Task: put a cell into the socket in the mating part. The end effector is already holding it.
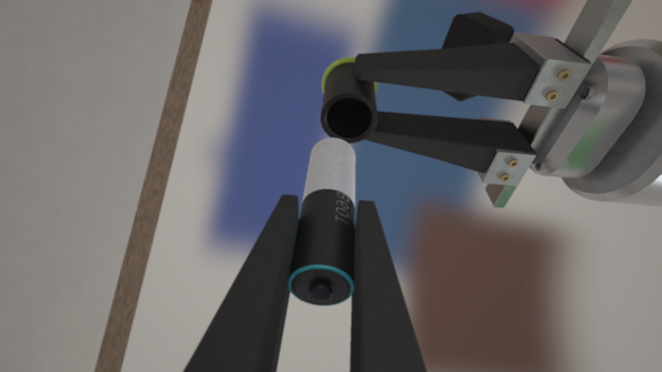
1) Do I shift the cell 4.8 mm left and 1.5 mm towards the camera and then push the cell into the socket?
No. That move goes the wrong way. Shift the cell 4.8 mm right and 1.5 mm towards the camera. Then push it straight in.
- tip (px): (333, 156)
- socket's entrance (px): (348, 120)
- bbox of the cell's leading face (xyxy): [311, 137, 355, 173]
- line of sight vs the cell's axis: 34°
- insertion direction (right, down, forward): [0.05, -0.65, 0.76]
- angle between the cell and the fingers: 0°
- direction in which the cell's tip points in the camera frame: [0.06, -0.63, 0.77]
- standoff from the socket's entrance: 20.9 mm
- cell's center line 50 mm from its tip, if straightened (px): (323, 292)
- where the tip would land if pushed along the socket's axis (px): (335, 123)
